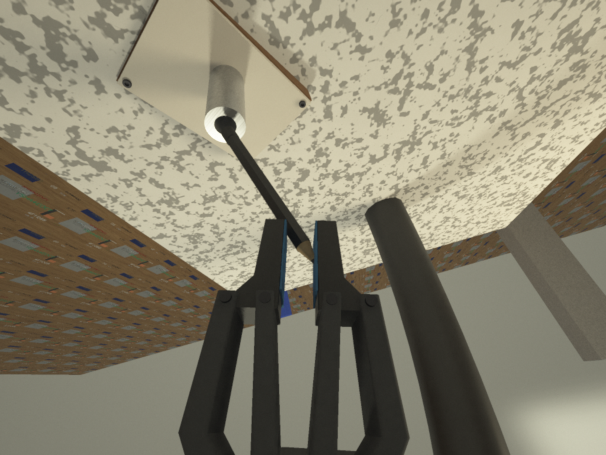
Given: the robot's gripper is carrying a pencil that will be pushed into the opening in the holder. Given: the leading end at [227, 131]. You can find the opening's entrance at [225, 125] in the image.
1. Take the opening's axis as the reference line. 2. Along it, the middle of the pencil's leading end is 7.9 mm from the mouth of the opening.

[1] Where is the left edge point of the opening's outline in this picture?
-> [214, 124]

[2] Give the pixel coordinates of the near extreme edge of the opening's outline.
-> [225, 115]

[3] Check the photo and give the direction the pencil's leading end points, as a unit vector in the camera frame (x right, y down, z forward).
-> [-0.50, -0.72, 0.48]

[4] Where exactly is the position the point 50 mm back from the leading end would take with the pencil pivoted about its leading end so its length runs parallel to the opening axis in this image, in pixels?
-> [225, 185]

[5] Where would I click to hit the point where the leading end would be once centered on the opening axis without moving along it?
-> [225, 132]

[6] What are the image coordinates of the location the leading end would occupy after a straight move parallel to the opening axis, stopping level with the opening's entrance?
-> [227, 124]

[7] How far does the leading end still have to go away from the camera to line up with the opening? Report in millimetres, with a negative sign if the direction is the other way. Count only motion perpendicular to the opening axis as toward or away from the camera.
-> 1.1

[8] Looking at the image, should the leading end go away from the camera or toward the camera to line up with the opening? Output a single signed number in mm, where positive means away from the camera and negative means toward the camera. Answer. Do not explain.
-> 1.1

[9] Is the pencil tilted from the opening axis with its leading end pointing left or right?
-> Left

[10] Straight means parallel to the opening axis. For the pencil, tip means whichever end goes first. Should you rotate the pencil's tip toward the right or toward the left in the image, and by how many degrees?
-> Toward the right, 21°

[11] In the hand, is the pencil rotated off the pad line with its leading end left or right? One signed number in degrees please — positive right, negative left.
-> -31

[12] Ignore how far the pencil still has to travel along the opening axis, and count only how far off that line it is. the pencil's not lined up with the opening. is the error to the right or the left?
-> to the right

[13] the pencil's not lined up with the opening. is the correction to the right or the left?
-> to the left

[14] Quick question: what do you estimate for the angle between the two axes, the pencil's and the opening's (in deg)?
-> 22°
